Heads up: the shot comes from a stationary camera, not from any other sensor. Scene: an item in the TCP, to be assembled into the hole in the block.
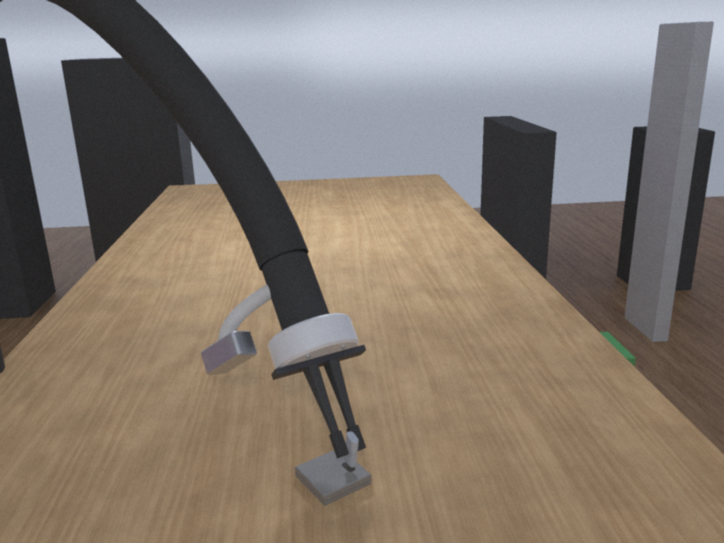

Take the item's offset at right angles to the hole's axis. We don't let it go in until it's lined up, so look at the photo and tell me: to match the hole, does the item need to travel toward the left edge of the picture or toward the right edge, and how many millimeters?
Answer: Toward the left edge, 1 mm

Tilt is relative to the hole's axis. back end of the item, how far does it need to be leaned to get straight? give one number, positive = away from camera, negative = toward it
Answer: +8°

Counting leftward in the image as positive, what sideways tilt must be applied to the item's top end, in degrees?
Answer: 6°

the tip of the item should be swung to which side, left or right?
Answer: right
